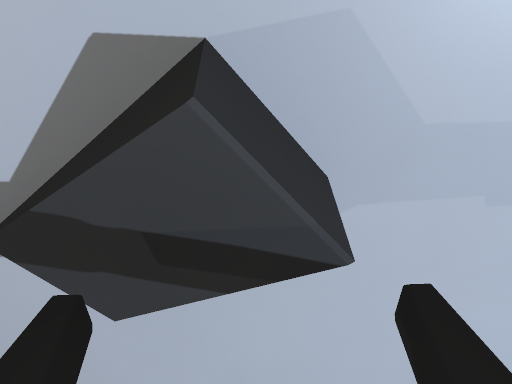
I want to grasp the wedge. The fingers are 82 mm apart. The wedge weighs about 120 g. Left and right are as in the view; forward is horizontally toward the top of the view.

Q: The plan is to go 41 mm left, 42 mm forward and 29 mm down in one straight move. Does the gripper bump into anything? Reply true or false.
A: true
